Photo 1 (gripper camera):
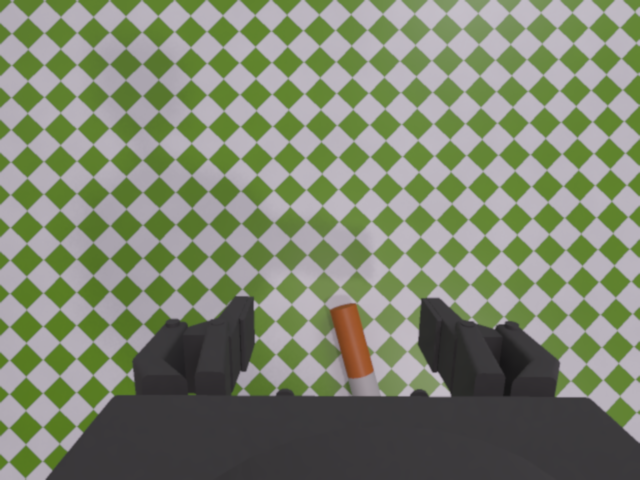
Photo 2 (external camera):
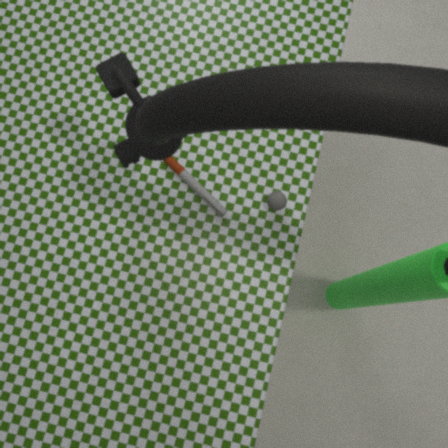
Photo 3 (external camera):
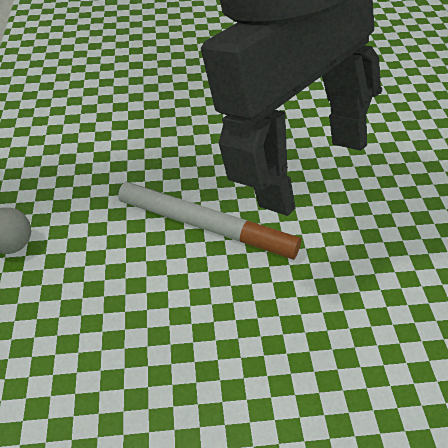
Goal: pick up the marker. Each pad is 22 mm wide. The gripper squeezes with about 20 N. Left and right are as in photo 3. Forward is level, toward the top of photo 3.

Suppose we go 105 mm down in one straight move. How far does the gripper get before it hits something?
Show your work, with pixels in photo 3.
Path of the gripper's tip: (315, 174) to (301, 282)
Height above the table: 72 mm to -32 mm
After 70 mm, a finger hits the table at (323, 217).
Answer: About 70 mm
